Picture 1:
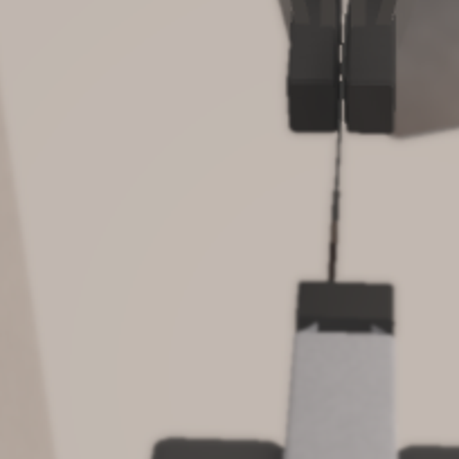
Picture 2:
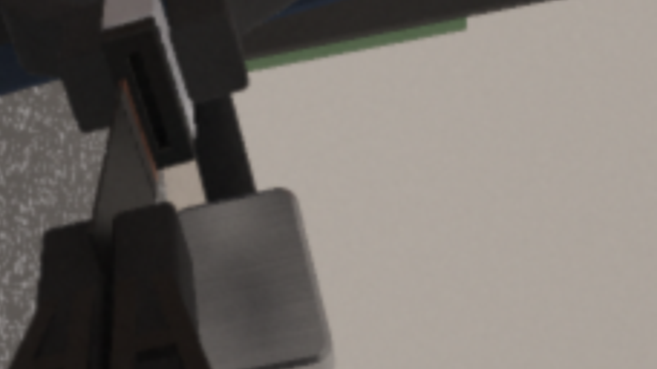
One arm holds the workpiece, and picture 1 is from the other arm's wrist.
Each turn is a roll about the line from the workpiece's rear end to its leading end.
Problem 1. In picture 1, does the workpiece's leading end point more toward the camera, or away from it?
toward
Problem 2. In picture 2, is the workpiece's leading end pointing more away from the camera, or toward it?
away
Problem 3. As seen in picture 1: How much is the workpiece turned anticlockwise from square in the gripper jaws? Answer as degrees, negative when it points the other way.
-4
